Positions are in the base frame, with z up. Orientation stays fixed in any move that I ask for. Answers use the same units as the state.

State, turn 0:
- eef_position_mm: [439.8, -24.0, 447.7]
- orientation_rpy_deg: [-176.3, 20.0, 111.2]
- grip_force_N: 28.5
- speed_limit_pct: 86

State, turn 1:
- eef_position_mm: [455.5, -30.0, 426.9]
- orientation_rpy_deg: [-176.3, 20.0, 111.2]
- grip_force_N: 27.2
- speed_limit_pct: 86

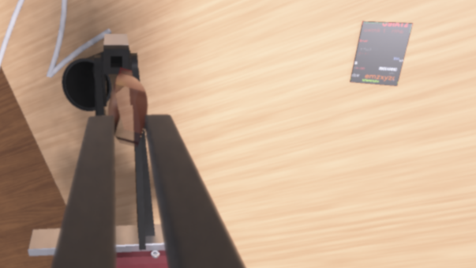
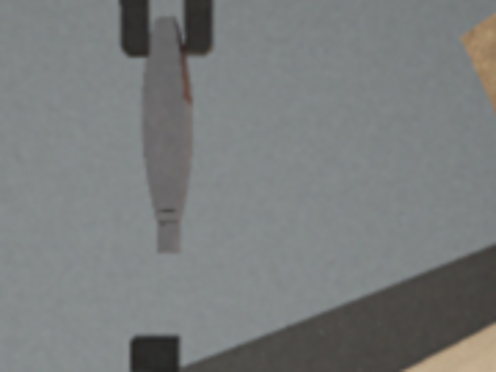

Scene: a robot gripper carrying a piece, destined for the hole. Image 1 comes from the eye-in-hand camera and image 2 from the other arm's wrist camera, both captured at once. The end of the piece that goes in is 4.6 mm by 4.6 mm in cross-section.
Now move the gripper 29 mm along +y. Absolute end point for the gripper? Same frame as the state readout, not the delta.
[455.5, -1.0, 426.9]
